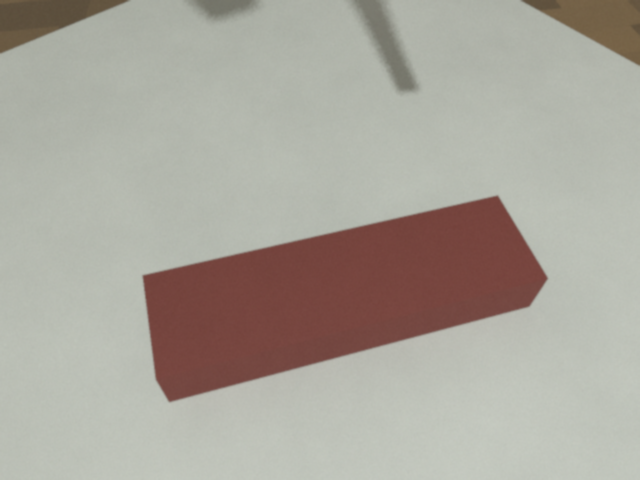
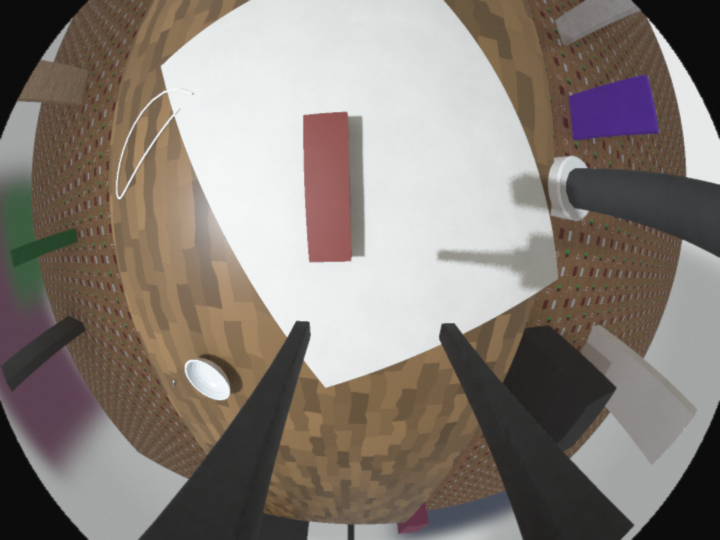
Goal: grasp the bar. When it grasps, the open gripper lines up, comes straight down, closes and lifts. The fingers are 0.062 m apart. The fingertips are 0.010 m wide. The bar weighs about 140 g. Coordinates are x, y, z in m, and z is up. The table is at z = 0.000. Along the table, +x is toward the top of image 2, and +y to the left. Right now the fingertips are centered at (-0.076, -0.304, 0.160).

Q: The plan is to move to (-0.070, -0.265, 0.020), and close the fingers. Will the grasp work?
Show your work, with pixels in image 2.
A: Open fingertips: (299, 249) and (360, 251)
Their height above the table: 0.020 m
Way in: clear.
The fingers overlap it by 0.003 m from their tips.
Width at the pads: 0.043 m
Once gripped, the pads press on it head-on.
Weight: about 140 g
Center of mass: (327, 186), 0.064 m horizontally from the middle of where it's gripped
The pads can hold that.
Answer: Yes.
